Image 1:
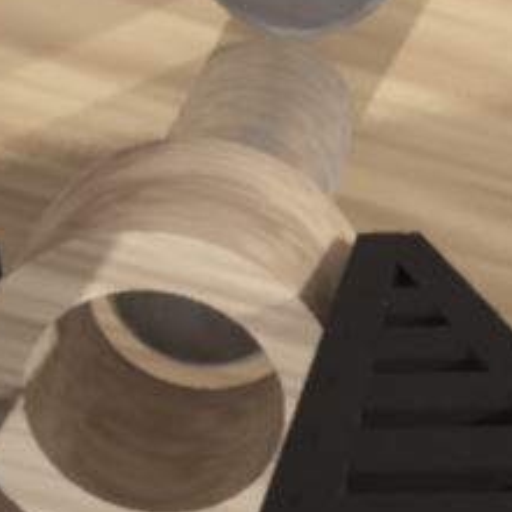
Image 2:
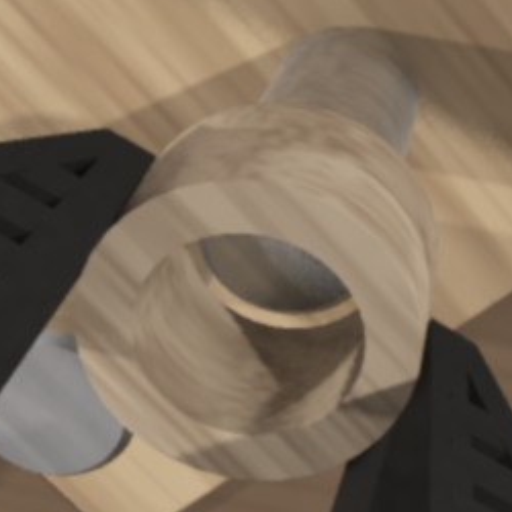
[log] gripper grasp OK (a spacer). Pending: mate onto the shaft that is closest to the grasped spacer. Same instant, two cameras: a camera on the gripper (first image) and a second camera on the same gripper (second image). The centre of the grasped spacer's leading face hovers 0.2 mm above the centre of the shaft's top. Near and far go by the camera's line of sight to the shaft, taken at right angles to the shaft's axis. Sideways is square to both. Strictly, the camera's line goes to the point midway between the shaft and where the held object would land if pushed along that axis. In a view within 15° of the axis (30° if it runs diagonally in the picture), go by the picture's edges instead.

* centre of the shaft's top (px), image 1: (202, 285)
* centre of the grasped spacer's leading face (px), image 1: (201, 290)
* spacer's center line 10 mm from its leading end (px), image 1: (161, 386)
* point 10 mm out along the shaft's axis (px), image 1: (163, 381)
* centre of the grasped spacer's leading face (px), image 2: (288, 239)
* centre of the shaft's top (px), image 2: (286, 240)
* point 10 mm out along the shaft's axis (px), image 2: (252, 321)
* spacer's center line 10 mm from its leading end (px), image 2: (254, 321)
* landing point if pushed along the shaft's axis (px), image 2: (288, 238)
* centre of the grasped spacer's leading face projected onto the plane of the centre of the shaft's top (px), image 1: (202, 288)

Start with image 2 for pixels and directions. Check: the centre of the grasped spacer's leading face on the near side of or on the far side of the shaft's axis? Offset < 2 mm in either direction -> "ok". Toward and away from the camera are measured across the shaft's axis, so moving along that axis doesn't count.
ok
